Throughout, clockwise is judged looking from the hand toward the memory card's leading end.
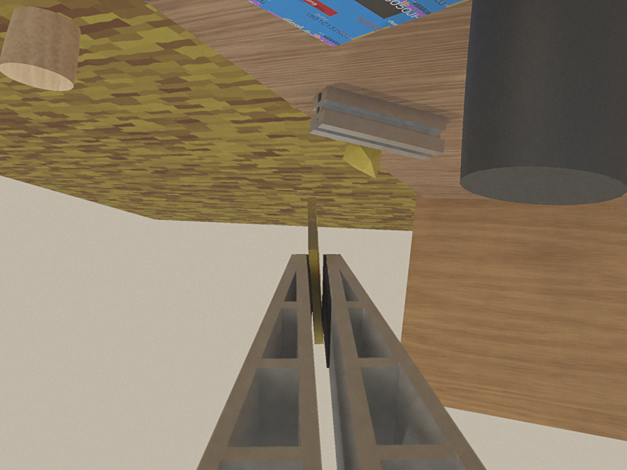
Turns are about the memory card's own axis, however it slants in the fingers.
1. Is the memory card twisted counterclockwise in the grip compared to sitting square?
yes

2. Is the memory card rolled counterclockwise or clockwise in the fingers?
counterclockwise
